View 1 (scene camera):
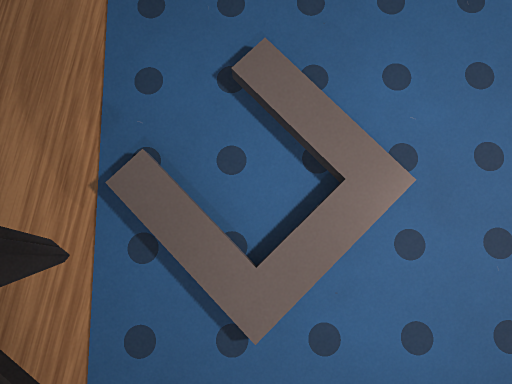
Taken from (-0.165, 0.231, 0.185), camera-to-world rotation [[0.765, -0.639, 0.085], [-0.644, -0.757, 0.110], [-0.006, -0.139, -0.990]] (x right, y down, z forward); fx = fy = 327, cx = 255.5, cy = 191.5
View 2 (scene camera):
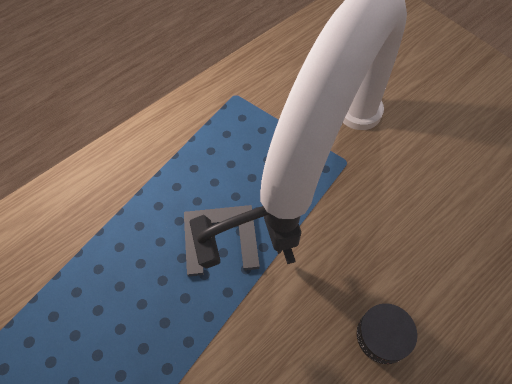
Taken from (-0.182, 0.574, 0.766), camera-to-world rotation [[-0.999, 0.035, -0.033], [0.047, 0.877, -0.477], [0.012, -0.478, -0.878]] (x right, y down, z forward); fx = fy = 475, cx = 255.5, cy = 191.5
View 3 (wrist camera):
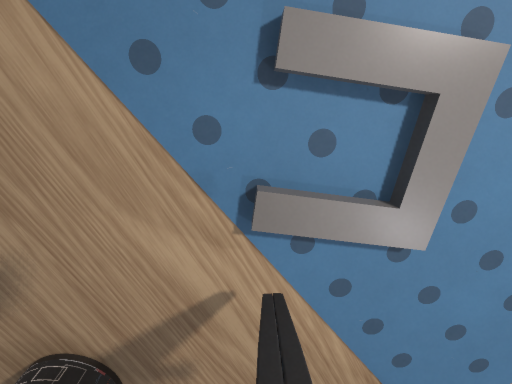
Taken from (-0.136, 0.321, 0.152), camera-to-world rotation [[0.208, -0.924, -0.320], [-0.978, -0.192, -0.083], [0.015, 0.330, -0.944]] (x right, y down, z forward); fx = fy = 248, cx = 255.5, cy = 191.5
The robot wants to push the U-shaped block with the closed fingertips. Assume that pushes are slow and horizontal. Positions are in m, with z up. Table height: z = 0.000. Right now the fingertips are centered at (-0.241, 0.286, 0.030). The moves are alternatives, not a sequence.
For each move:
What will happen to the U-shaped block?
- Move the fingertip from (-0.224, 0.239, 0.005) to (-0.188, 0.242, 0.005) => It slides along with almost no turn.
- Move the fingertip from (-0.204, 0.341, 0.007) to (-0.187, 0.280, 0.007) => It slides, and turns counterclockwise by about 10° (seen from above).
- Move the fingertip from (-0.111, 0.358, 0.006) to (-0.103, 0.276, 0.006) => It slides, and turns clockwise by about 15° (seen from above).
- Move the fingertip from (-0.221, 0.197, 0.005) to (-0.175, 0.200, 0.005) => It slides, and turns counterclockwise by about 10° (seen from above).
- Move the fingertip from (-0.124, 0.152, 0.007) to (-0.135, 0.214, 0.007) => It slides along with almost no turn.
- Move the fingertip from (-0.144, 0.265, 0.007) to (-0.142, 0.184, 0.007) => It slides along with almost no turn.
